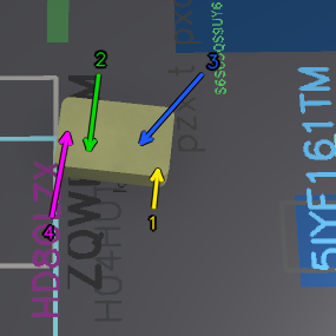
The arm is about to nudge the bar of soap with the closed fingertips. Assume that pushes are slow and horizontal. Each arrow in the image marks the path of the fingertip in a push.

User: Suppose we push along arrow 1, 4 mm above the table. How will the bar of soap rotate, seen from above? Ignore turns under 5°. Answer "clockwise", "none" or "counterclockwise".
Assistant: counterclockwise
